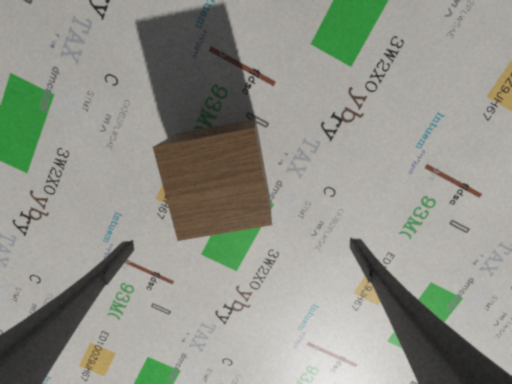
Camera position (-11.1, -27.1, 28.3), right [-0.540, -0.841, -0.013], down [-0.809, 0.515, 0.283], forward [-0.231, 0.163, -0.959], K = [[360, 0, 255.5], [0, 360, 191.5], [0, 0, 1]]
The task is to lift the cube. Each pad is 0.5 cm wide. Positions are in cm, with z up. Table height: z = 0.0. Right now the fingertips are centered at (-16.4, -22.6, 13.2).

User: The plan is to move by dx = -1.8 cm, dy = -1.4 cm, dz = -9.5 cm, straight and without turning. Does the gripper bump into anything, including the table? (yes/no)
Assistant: yes
